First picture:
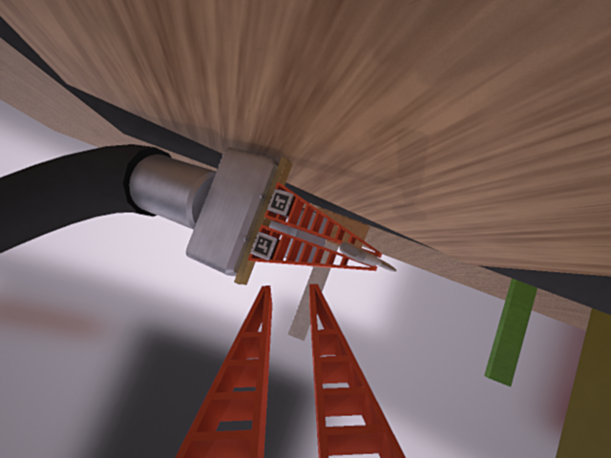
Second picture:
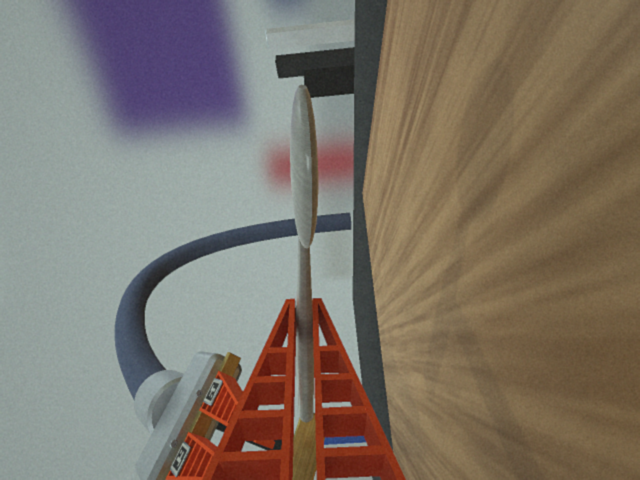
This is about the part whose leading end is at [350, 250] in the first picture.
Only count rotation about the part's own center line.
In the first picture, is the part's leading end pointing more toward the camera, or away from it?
toward
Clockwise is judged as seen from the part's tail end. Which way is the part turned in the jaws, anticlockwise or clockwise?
anticlockwise
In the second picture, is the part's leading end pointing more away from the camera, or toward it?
away
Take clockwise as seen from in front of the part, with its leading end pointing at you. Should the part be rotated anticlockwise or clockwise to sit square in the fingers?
anticlockwise
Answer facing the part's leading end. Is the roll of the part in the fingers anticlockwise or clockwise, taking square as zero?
clockwise
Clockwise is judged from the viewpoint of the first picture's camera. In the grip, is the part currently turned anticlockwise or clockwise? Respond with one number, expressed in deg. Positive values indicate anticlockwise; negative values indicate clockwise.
-8
